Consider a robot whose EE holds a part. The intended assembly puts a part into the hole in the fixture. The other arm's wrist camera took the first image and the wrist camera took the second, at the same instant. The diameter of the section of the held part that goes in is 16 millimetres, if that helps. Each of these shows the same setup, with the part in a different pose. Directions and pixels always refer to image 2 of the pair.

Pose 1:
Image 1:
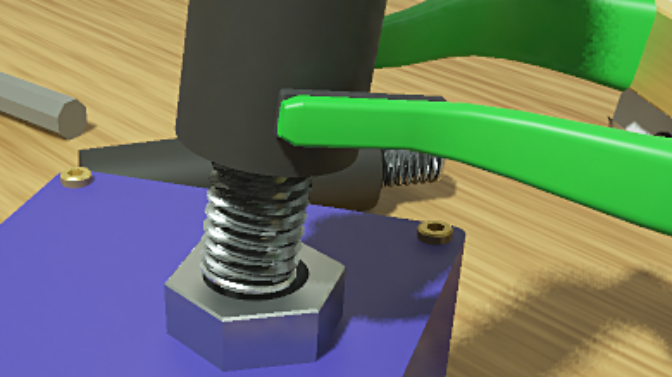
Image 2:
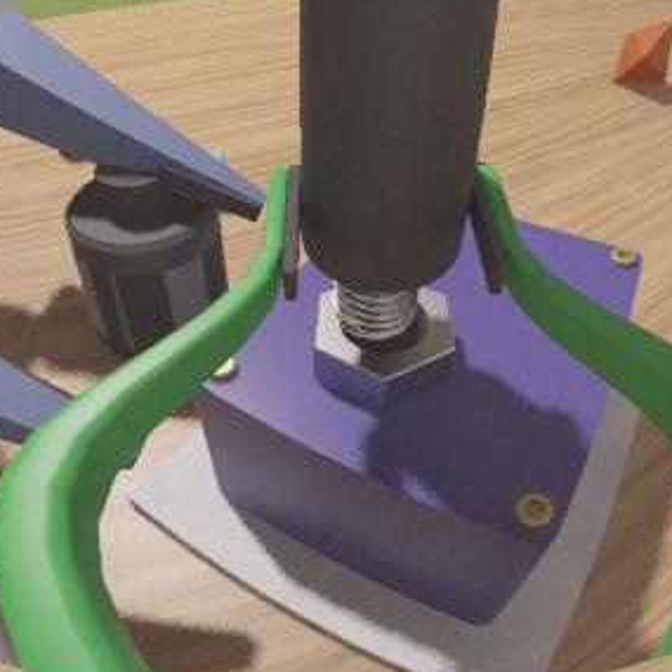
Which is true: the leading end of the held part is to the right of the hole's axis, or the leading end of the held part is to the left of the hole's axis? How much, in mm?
left, 2.0 mm
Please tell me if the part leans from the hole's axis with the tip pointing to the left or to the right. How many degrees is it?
left, 1.4°
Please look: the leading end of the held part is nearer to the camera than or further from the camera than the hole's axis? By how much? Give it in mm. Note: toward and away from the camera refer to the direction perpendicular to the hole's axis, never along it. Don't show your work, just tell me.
further, 1.6 mm
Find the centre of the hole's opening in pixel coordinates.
(384, 320)
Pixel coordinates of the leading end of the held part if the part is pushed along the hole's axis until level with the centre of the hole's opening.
(374, 314)

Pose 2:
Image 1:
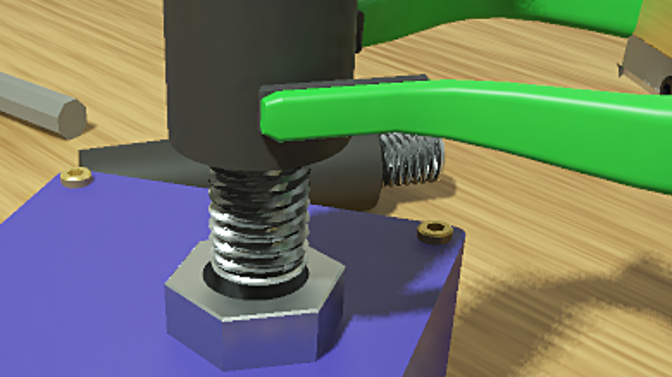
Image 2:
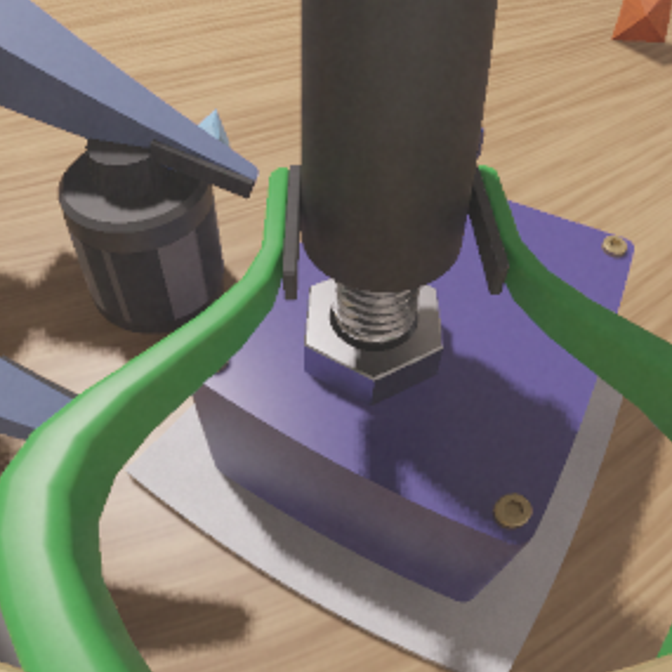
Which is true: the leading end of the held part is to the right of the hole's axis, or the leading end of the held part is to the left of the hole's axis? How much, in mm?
right, 0.1 mm
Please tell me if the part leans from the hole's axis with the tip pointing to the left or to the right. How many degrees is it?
left, 0.1°
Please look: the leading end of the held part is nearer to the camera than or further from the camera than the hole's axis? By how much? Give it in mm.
nearer, 0.5 mm
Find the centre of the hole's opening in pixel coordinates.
(373, 315)
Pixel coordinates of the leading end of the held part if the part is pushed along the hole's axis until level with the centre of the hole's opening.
(374, 317)
